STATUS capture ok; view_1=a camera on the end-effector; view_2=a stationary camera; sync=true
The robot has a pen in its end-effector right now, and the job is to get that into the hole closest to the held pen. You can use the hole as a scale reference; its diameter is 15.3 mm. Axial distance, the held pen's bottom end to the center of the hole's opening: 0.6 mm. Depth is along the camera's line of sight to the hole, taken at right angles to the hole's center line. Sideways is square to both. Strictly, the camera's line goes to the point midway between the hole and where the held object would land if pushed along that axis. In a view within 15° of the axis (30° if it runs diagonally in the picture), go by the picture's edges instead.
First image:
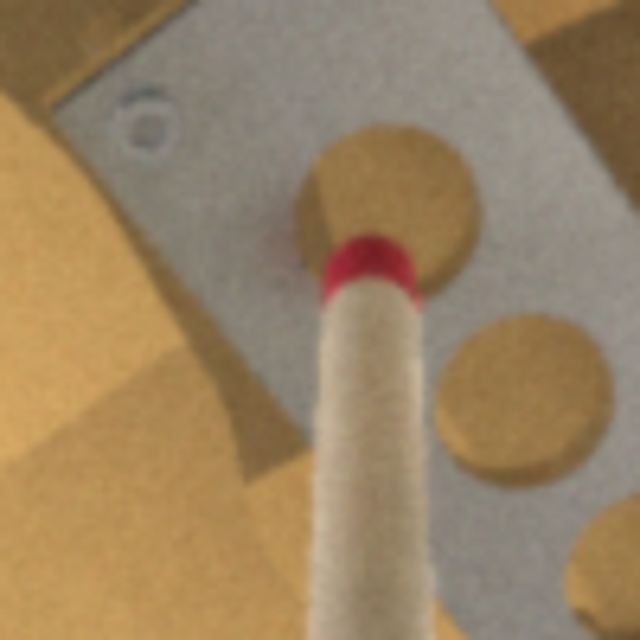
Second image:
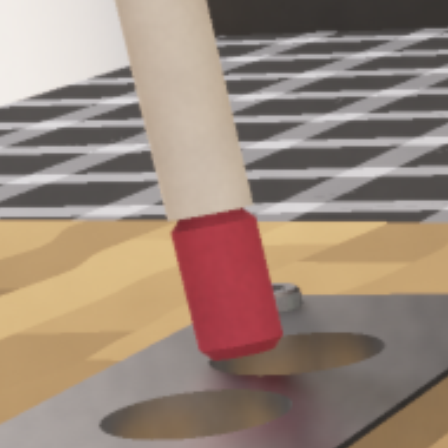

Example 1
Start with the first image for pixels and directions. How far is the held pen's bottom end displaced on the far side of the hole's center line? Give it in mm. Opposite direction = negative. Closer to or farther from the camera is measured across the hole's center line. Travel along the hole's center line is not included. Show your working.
The first image: leading end at (370, 275), hole at (388, 218)
The second image: leading end at (243, 353), hole at (297, 353)
Let g be the gap along the axis, d the offset away from the first image's camera, and s the offset to the right in the first image
s ≈ -3.5 mm
In the first image it looks 3.0 mm out along the axis: 0.33 g + 0.95 d + 0.02 s = 3.0
In the second image it looks 0.4 mm out along the axis: 0.98 g - 0.19 d - 0.12 s = 0.4
Solving: g = 0.6 mm, d = 3.0 mm
=> 3.0

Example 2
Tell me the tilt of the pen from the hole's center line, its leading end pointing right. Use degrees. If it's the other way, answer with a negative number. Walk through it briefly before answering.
Leading end at (370, 275)
50 mm back along its center line: (370, 519)
If it were straight, that would be at (500, 508)
The difference has a component of 117.4 px left
At about 15.65 px/mm, that's 117.4 / 15.65 = 7.5 mm
Its rear end leans asin(7.5 / 50) = 9° that way, so its leading end points right
=> 9

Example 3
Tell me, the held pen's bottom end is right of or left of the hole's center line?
left
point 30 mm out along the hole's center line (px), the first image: (462, 339)
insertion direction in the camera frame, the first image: [-0.17, -0.43, 0.89]
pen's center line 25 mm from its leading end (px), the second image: (173, 56)
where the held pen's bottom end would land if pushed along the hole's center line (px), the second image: (244, 360)
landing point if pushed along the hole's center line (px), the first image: (369, 272)
